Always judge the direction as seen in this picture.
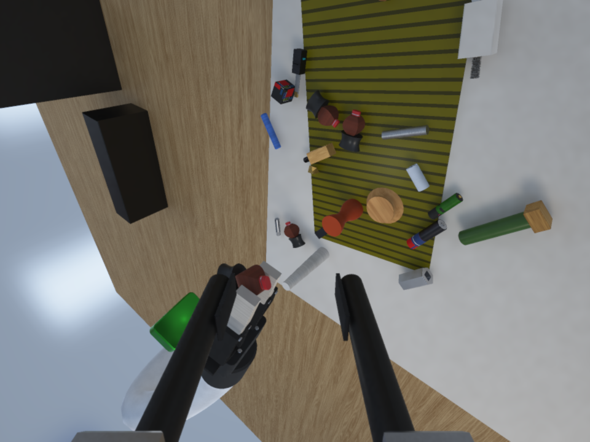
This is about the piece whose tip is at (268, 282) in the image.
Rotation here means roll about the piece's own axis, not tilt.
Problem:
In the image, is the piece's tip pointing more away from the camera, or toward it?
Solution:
toward

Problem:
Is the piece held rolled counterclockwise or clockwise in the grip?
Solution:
clockwise
